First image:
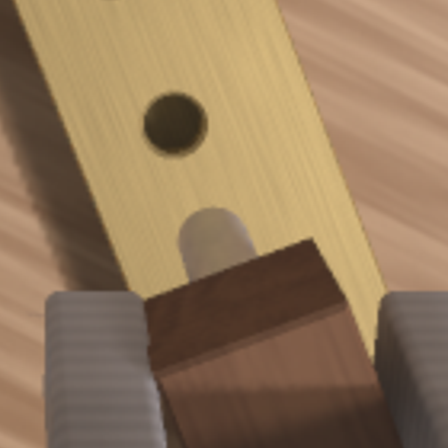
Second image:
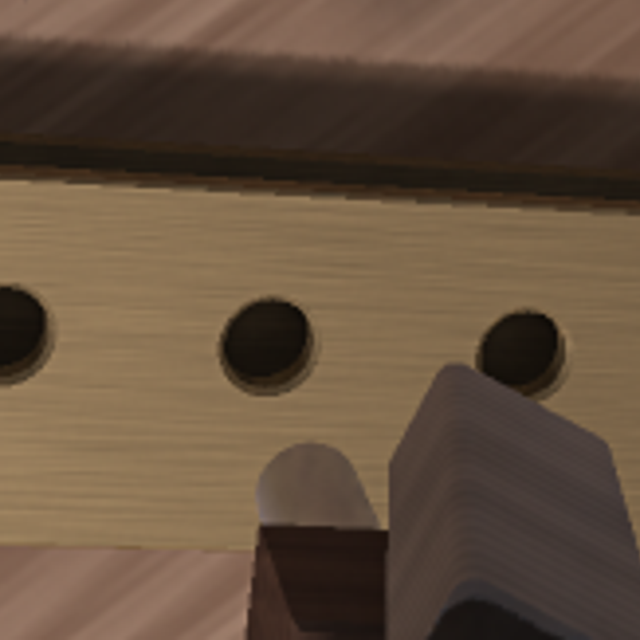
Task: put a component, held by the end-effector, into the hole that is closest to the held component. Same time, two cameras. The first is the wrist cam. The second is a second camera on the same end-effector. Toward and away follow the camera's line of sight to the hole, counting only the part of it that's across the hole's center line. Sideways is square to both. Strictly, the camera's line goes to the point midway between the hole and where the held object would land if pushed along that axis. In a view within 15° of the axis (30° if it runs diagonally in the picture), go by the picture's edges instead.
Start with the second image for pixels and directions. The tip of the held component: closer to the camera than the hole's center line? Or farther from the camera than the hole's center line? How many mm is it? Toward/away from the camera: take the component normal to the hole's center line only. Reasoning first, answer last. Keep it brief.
The second image: tip at (307, 493), hole at (270, 346)
The first image: tip at (212, 240), hole at (173, 125)
Let g be the gap along the axis, d the offset away from the second image's camera, and s the offset to the right in the second image
s ≈ -2.7 mm
In the second image it looks 10.3 mm out along the axis: 0.4 g + 0.92 d + 0.01 s = 10.3
In the first image it looks 12.6 mm out along the axis: 0.24 g - 0.43 d - 0.87 s = 12.6
Solving: g = 35.3 mm, d = -4.1 mm
Answer: 4.1 mm closer

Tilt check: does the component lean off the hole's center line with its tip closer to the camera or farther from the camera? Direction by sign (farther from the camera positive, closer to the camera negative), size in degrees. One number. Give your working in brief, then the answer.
Tip at (307, 493)
20 mm back along its center line: (354, 608)
If it were straight, that would be at (371, 618)
The difference has a component of 17.0 px closer to the camera
At about 14.12 px/mm, that's 17.0 / 14.12 = 1.2 mm
Its back end leans asin(1.2 / 20) = 3° that way, so its tip points farther from the camera
Answer: 3

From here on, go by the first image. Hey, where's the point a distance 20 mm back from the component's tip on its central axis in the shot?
(242, 317)

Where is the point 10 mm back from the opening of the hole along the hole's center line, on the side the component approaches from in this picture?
(183, 142)

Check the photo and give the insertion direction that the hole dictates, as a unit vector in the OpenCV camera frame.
[0.00, -0.09, 1.00]

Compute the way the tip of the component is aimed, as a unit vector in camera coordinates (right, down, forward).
[0.01, -0.15, 0.99]

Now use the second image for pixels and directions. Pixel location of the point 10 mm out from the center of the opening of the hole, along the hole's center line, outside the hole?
(294, 389)

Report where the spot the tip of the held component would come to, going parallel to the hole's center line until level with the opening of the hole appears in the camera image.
(221, 323)

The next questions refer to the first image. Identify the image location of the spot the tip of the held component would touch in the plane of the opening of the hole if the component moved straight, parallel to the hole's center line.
(173, 161)

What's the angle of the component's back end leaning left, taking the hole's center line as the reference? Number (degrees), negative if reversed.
0

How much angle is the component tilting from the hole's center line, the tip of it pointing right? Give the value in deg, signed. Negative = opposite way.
0
